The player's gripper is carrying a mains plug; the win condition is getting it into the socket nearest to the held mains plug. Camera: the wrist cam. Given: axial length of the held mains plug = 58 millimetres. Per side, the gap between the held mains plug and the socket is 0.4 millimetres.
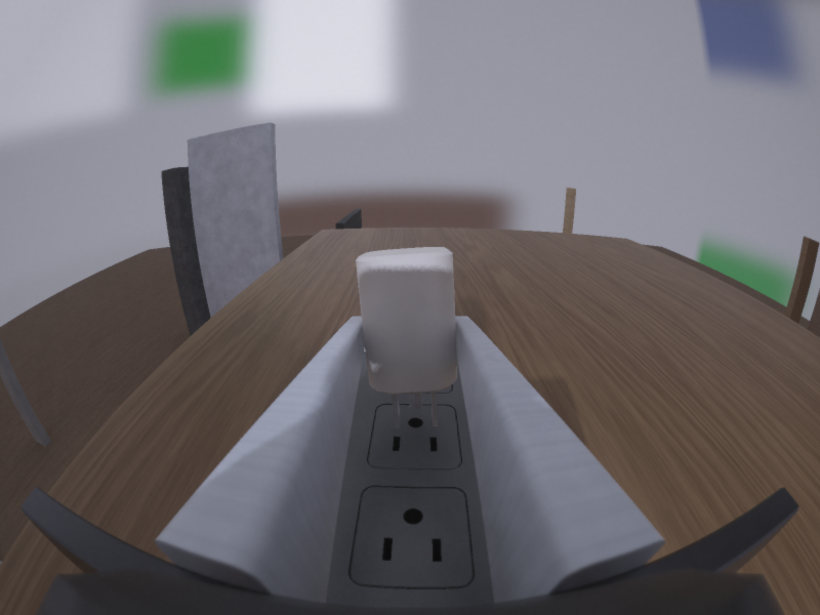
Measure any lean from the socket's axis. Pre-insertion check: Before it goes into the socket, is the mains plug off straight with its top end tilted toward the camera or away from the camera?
Its top end is tilted 9.6° away from the camera.

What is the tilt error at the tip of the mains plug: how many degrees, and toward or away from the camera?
9.6° toward the camera

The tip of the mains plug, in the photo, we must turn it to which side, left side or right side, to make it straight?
left

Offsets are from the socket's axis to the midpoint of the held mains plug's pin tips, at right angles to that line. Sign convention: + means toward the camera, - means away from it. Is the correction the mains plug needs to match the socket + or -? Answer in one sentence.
The correction is +.

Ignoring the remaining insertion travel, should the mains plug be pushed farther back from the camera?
No.

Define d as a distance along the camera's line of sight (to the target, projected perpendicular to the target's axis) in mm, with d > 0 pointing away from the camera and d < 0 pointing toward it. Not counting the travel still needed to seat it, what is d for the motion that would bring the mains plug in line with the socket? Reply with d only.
-5.1
